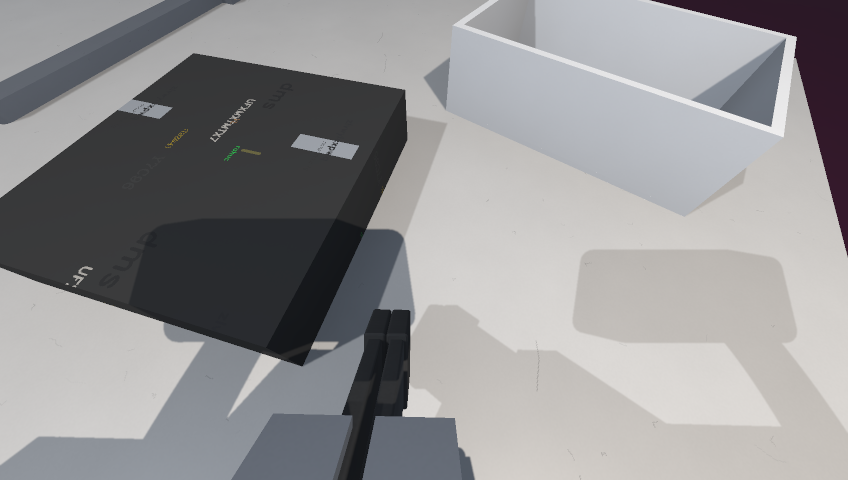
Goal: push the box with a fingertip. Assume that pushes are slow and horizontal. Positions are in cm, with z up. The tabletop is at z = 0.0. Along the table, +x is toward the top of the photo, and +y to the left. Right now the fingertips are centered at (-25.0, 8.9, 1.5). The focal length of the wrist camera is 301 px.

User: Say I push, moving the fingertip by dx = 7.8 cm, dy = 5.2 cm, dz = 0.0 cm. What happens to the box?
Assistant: It slides, and turns counterclockwise by about 5° (seen from above).

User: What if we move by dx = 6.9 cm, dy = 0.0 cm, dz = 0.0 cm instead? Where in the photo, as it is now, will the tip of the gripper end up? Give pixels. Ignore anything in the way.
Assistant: (400, 184)

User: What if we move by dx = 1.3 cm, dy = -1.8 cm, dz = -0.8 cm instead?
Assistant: (445, 311)

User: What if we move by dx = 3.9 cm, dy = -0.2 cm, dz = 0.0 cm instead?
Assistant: (403, 240)

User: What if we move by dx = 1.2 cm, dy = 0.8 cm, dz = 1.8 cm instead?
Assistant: (361, 287)
